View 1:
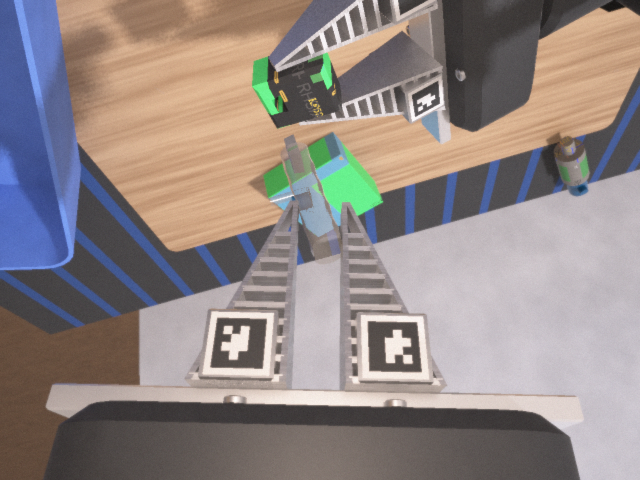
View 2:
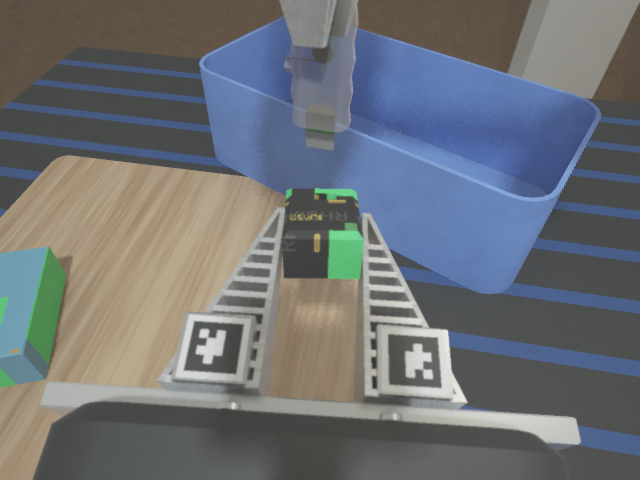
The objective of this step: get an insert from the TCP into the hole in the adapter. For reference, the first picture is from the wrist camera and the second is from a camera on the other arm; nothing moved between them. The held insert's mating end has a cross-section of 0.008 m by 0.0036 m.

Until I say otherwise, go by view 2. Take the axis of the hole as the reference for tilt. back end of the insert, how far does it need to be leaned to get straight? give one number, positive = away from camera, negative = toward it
+14°
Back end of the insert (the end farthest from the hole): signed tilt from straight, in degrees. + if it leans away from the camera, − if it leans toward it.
-14°
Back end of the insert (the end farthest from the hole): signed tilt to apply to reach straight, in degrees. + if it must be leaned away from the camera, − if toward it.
14°
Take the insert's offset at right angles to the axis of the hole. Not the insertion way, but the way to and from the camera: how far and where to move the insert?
3.4 mm farther from the camera
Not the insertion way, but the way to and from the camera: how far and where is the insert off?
3.4 mm too close to the camera
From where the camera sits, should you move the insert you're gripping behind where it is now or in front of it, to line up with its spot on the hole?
Behind
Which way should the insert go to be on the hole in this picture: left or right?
right
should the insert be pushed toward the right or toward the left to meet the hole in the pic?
toward the right
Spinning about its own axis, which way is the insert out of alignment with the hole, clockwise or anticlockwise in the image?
It's out clockwise.
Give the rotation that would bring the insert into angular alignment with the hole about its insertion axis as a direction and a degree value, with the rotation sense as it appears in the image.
anticlockwise 13 deg
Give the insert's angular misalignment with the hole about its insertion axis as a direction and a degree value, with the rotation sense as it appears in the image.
clockwise 13 deg
